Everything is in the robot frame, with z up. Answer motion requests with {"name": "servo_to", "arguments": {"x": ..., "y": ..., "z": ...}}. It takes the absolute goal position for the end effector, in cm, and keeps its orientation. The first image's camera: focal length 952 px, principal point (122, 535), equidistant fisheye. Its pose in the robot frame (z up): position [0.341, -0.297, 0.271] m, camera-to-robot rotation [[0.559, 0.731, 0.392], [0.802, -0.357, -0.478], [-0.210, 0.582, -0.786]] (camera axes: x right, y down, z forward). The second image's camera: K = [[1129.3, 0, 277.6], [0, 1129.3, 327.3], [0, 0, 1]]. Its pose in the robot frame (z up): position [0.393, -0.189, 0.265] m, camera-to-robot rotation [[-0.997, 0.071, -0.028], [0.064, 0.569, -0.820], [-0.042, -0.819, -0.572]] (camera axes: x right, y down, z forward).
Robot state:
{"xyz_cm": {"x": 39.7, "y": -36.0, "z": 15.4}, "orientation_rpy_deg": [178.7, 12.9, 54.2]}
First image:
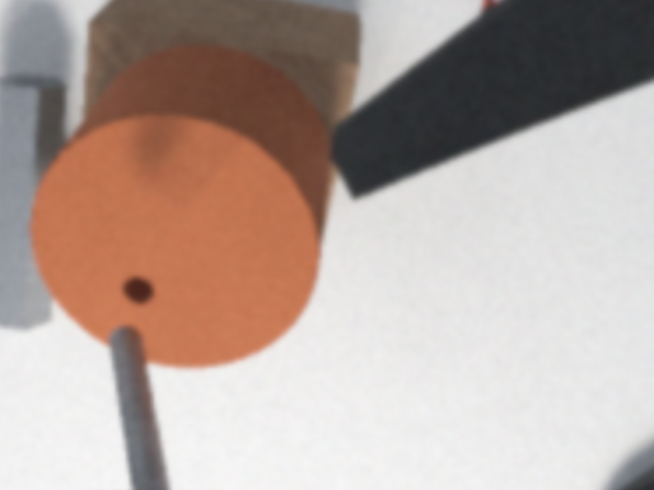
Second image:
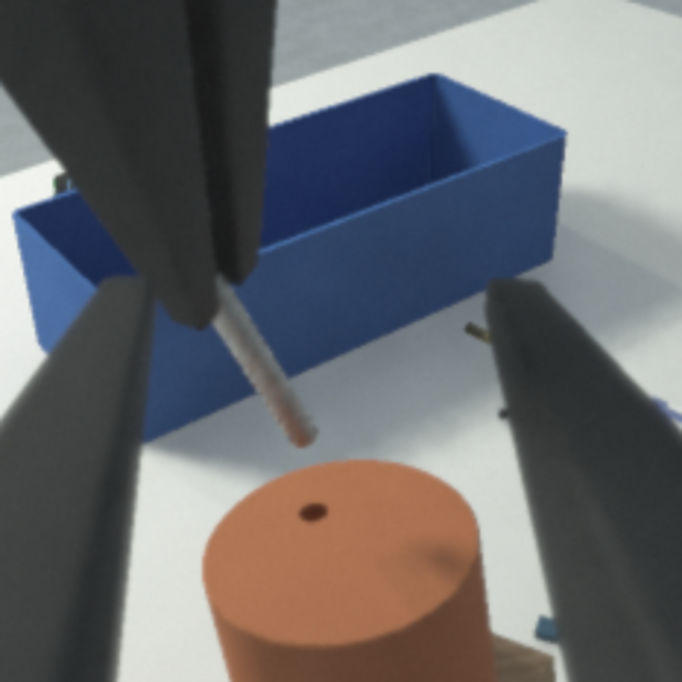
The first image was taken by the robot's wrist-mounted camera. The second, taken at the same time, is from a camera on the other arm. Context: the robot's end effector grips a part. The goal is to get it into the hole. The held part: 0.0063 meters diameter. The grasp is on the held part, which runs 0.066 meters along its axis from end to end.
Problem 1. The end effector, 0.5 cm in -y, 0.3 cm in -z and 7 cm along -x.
{"name": "servo_to", "arguments": {"x": 32.7, "y": -36.5, "z": 15.1}}
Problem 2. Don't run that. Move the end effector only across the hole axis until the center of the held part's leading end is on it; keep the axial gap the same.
{"name": "servo_to", "arguments": {"x": 39.9, "y": -36.4, "z": 15.3}}
